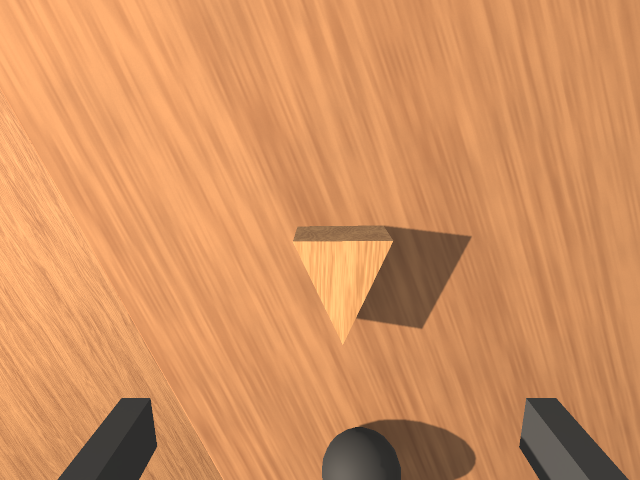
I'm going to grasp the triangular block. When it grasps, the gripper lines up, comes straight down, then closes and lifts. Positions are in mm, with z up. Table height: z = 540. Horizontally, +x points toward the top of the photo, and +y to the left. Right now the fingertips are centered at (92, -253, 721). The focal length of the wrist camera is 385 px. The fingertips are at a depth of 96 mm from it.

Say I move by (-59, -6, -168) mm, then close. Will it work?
Yes
